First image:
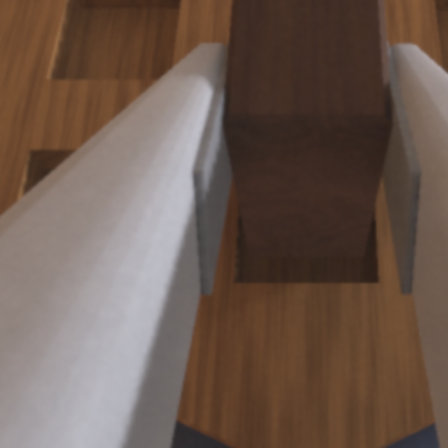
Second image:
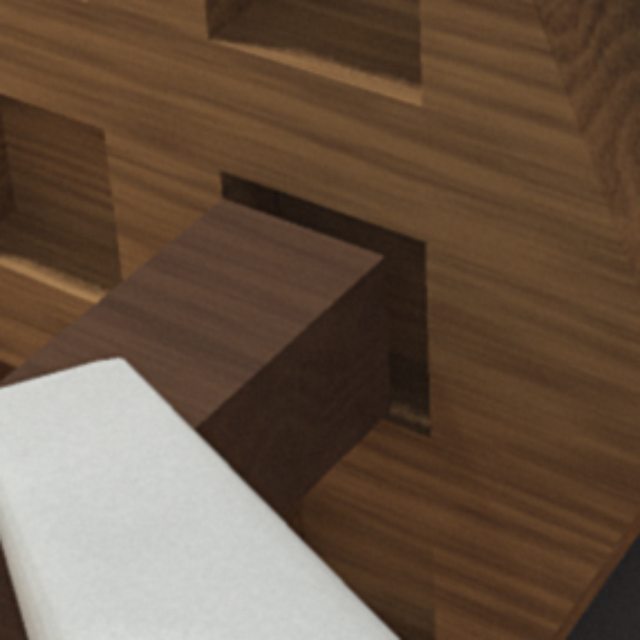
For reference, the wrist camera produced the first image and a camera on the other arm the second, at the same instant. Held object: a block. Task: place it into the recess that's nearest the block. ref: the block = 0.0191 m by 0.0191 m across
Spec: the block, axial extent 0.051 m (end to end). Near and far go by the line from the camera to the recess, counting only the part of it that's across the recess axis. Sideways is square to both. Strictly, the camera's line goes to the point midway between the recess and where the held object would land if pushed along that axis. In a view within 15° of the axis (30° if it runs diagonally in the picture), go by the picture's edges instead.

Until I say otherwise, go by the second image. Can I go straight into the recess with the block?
Yes. It's lined up and straight, so push it straight in.
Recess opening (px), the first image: (307, 213)
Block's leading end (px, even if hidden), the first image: (307, 204)
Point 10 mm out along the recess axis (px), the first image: (307, 191)
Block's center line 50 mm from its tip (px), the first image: (308, 51)
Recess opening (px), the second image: (325, 304)
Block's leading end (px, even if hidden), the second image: (312, 300)
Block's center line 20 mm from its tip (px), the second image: (191, 409)
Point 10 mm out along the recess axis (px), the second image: (266, 357)
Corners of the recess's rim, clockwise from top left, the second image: (219, 169), (425, 241), (430, 438), (236, 360)
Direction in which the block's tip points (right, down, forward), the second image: [0.62, -0.53, 0.58]
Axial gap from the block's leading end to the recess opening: 0.2 mm
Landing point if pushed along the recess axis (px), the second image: (313, 299)
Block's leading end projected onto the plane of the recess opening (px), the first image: (307, 204)
